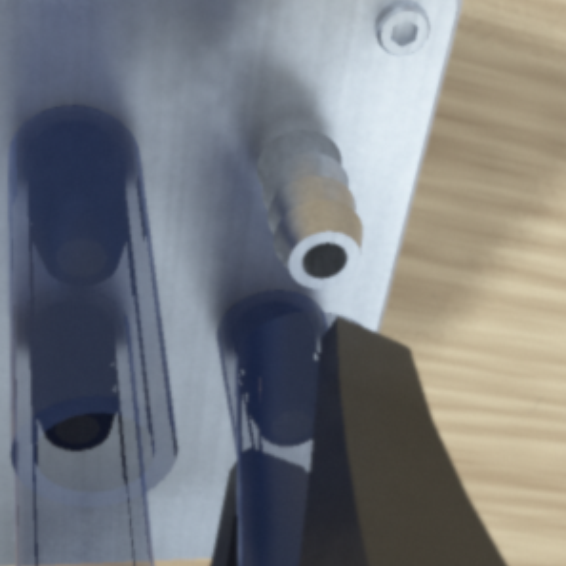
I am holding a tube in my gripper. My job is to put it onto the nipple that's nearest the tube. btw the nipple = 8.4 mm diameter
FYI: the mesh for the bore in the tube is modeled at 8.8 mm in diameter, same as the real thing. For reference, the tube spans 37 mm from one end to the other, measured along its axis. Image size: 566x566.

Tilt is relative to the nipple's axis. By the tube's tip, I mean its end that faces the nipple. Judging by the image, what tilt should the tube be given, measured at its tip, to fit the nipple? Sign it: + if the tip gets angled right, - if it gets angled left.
-7°
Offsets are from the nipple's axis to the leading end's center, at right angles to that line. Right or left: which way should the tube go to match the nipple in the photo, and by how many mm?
Right, 3 mm
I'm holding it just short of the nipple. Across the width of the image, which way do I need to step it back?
To the right.
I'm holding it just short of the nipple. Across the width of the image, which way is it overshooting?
To the left.
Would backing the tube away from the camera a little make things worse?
No
